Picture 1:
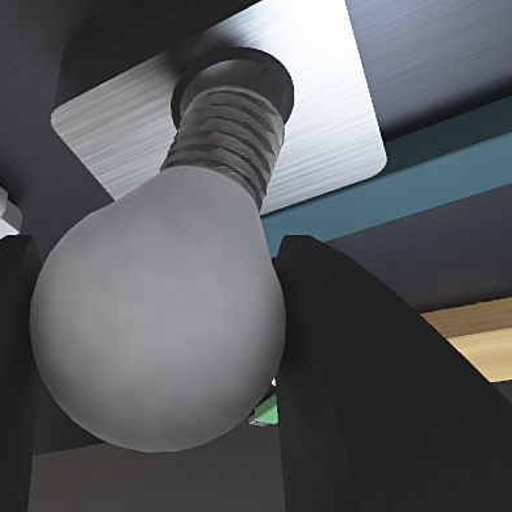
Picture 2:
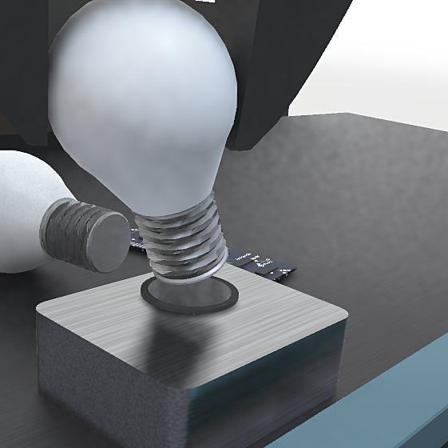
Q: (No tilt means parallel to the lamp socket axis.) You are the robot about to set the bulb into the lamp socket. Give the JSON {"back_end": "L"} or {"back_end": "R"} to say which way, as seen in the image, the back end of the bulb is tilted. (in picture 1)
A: {"back_end": "L"}

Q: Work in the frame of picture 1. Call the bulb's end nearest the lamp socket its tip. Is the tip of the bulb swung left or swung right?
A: It's swung right.

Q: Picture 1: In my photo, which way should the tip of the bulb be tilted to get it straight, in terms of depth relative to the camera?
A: Away from the camera

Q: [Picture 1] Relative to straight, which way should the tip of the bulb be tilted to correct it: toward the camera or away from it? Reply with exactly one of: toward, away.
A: away

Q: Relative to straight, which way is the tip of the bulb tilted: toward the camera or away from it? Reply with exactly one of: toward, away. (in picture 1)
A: toward

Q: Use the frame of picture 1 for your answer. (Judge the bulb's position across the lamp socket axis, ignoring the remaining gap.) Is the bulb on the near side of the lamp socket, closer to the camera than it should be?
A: Yes

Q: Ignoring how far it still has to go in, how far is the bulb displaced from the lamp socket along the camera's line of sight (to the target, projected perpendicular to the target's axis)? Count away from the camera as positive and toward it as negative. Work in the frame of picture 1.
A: -1.6 mm
